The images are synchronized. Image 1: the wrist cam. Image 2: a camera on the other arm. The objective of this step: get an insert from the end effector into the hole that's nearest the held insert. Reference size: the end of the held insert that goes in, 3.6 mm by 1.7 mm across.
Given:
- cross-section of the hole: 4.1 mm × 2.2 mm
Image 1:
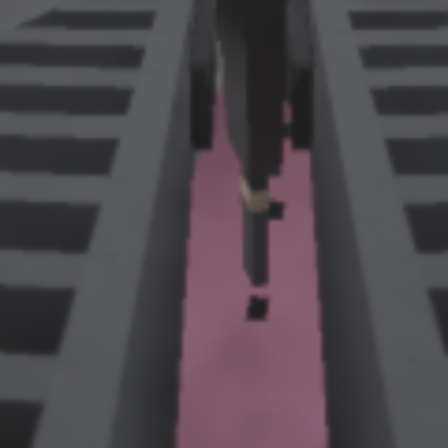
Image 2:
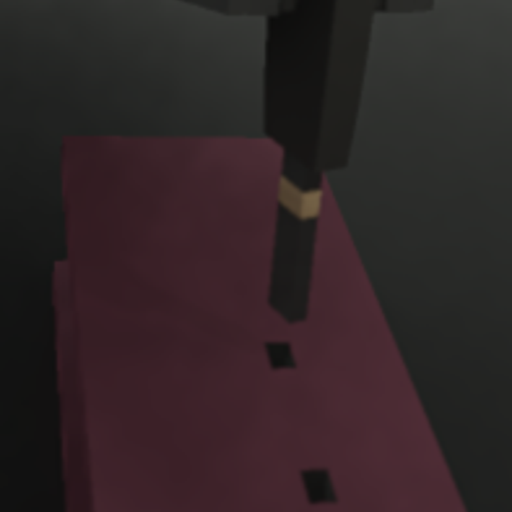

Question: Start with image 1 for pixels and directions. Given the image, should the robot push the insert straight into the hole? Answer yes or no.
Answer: No. Turn the insert 21° clockwise, as seen from its rear end. Then slide it straight in.
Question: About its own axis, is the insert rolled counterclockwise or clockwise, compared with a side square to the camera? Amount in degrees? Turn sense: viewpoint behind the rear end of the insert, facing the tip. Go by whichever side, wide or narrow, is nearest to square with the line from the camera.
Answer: Unclear from this view: somewhere between 4° clockwise and 36° counterclockwise. I'd look again from closer, or from another side.
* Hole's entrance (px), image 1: (257, 308)
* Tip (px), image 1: (255, 276)
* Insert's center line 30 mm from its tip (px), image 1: (251, 6)
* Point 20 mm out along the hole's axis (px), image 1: (256, 143)
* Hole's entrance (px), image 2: (280, 355)
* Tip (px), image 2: (287, 312)
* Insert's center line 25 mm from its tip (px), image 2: (317, 27)
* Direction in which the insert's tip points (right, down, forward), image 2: [-0.10, 0.97, 0.23]
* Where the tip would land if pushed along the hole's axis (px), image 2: (282, 356)
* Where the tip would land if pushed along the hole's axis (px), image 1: (256, 307)
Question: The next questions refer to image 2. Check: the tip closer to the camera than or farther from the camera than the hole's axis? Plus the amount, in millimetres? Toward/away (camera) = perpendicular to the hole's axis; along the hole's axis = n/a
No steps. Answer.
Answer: 0 mm
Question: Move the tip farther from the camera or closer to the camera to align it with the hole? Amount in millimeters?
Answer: 0 mm
